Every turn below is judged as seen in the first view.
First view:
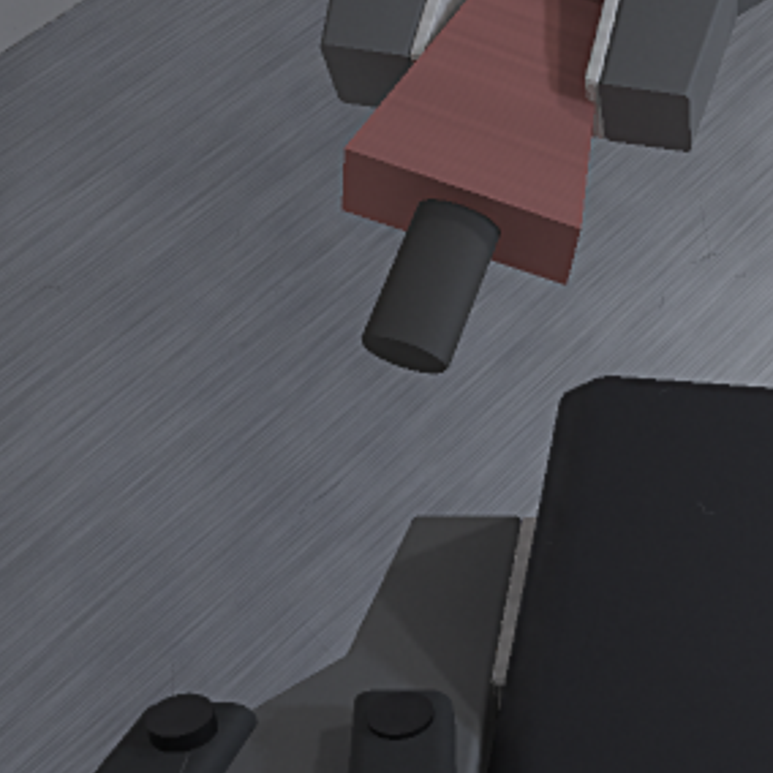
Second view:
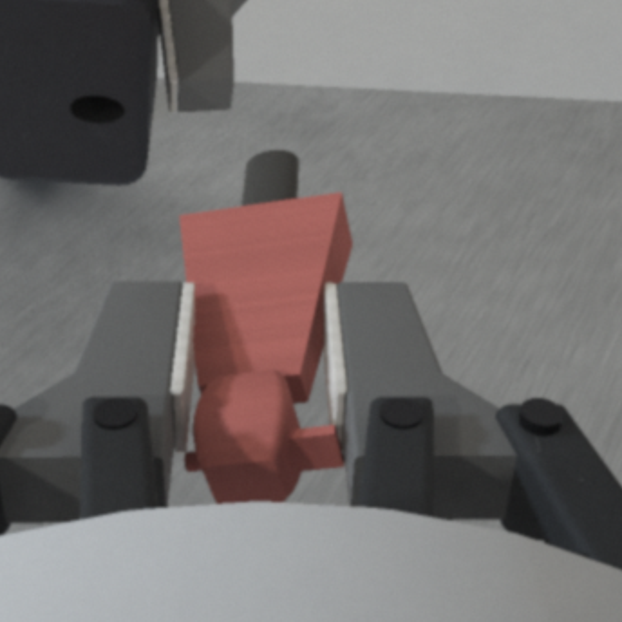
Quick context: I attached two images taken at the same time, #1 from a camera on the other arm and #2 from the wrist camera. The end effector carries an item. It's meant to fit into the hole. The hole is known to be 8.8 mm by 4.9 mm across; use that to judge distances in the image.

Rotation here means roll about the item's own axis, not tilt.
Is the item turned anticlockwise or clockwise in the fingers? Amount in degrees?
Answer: 13 degrees clockwise
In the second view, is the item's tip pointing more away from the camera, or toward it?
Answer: Away
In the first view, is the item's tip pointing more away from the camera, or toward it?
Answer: Toward
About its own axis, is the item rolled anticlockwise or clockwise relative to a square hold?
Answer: Clockwise
